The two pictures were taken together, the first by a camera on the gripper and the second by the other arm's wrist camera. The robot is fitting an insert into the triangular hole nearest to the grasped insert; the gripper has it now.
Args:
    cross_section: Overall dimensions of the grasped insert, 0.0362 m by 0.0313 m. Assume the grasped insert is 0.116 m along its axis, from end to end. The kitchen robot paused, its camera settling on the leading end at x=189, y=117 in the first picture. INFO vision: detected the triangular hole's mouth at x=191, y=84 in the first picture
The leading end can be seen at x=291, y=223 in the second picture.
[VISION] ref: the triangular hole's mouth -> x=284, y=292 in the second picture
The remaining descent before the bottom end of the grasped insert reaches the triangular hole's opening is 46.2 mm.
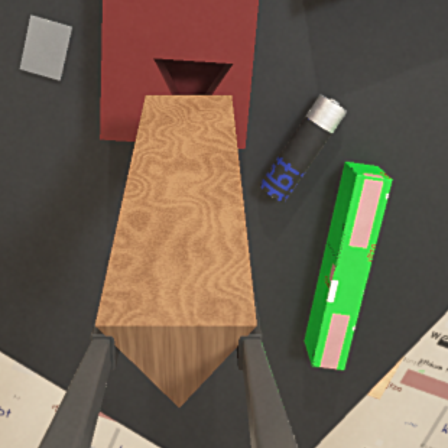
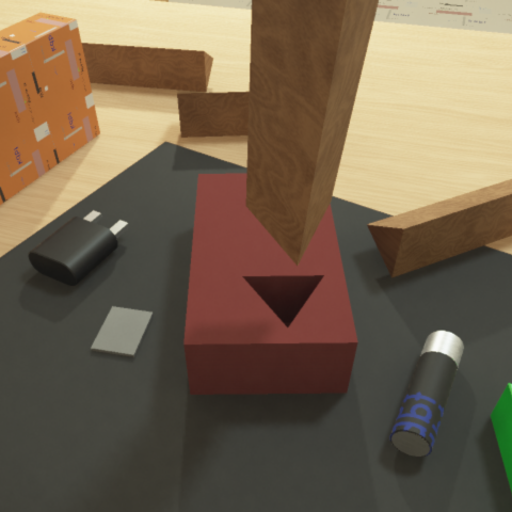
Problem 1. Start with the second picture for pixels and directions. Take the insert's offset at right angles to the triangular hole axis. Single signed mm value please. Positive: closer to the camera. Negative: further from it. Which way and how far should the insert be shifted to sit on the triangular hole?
-7
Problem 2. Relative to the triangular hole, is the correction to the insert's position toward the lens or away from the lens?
Away from the lens
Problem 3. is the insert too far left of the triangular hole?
no
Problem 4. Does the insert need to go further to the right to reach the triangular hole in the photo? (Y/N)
N
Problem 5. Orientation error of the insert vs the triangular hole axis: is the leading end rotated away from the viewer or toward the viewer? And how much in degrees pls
away, 16°
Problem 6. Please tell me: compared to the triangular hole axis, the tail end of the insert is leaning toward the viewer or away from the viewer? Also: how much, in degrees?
toward, 16°
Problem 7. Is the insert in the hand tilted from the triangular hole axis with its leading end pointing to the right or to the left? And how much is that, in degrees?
left, 3°
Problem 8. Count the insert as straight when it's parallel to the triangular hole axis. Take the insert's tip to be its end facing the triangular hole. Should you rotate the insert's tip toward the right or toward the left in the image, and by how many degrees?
Toward the right, 3°
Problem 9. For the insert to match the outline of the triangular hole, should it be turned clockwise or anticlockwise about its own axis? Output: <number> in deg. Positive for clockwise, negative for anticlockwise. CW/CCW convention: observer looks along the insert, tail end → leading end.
4
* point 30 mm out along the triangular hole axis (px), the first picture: x=190, y=93
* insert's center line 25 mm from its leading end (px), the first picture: x=187, y=147
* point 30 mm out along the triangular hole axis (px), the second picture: x=287, y=243
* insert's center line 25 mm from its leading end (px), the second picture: x=297, y=182
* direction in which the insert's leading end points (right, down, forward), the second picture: [0.00, 0.45, 0.89]
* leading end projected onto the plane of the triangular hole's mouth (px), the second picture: x=285, y=303
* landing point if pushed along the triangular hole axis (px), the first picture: x=191, y=98
